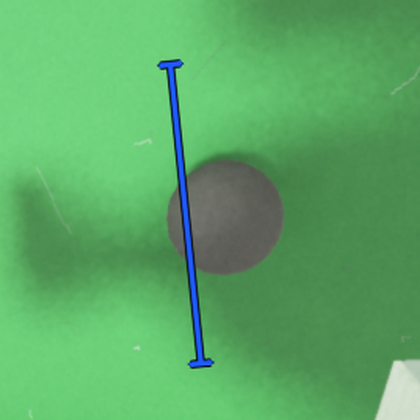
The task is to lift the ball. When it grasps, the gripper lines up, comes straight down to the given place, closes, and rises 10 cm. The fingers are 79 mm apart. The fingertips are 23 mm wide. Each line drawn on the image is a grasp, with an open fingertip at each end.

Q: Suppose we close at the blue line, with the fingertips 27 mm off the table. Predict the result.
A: It slips out of the fingers as they lift.
